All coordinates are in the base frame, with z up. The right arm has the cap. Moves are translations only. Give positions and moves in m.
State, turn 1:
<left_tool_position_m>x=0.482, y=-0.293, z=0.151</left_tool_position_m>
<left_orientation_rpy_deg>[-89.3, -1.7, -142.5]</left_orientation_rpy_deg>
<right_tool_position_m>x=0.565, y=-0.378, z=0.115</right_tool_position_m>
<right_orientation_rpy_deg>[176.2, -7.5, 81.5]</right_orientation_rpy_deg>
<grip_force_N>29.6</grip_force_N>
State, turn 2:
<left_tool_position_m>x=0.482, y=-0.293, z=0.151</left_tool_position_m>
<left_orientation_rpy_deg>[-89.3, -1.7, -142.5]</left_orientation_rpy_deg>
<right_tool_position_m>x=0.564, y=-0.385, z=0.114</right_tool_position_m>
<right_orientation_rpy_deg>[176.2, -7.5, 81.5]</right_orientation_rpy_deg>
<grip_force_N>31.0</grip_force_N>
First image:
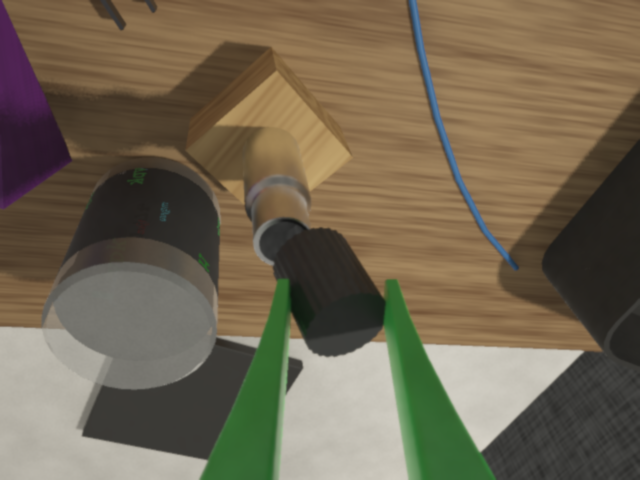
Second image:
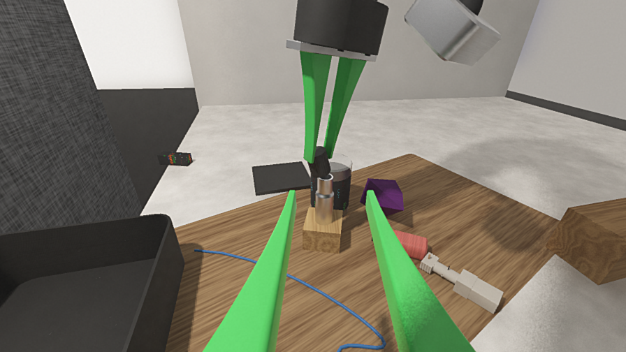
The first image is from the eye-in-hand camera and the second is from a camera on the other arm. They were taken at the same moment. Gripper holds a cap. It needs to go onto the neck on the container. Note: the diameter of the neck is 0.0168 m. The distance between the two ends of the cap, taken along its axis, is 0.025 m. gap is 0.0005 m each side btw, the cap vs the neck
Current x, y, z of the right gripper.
x=0.564, y=-0.385, z=0.114

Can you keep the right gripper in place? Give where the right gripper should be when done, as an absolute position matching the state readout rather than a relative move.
x=0.564, y=-0.385, z=0.114

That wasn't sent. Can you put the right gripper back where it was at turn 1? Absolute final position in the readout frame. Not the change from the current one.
x=0.565, y=-0.378, z=0.115
